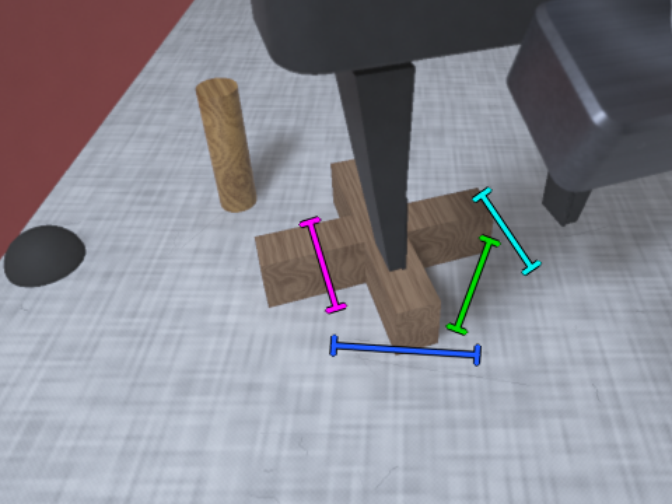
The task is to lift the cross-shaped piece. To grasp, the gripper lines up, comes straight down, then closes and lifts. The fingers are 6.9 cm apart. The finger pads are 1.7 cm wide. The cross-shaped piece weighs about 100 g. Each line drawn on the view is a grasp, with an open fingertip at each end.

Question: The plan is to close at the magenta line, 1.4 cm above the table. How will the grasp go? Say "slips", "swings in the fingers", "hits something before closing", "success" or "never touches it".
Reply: success
